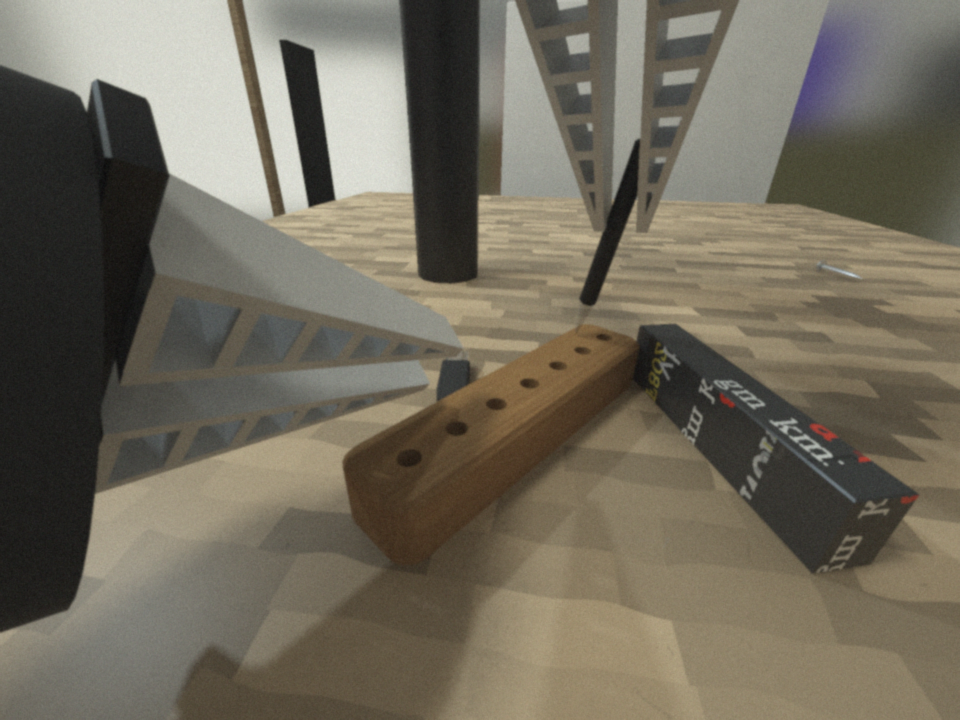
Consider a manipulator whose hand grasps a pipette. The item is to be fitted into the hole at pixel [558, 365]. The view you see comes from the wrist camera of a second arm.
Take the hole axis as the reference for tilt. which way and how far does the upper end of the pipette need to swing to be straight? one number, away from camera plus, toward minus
+5°
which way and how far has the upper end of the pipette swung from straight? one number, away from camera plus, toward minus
-5°
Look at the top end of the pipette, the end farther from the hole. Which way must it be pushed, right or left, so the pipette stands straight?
Left
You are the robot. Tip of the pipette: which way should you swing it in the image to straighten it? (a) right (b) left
a
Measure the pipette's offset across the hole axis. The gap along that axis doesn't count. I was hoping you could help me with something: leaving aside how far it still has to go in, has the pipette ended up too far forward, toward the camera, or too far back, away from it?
back
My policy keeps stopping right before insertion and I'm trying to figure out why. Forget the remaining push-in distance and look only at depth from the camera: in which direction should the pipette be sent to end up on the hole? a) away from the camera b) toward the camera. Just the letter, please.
b
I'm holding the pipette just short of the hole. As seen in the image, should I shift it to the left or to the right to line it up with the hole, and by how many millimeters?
To the left, 6.2 mm
